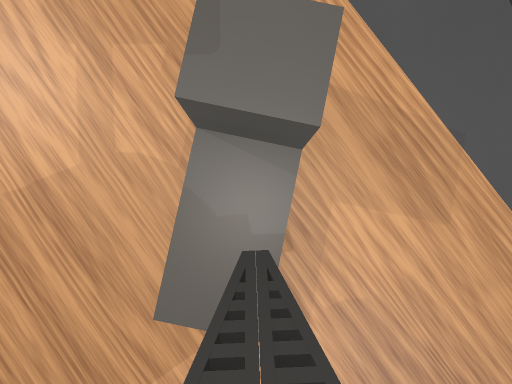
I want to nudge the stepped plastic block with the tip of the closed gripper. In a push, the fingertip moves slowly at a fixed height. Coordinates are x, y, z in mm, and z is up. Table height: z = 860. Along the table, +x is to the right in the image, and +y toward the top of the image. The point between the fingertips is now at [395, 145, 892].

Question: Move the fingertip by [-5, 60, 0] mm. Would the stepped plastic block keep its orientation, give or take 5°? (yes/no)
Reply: yes

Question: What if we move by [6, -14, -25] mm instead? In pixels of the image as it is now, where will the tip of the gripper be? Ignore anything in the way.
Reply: [269, 283]
